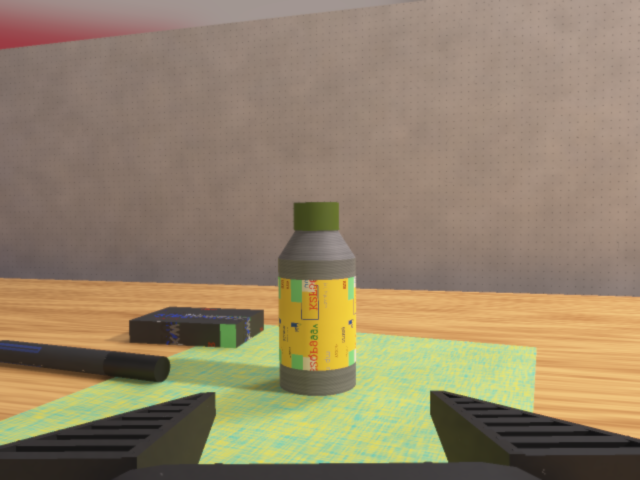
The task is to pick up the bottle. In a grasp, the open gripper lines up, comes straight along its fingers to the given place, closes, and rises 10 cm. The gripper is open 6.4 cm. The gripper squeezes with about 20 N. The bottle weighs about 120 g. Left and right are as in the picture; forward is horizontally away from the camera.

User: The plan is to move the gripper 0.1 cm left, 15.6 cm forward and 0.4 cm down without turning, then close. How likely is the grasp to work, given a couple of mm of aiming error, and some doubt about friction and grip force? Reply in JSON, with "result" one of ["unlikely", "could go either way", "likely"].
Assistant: {"result": "could go either way"}
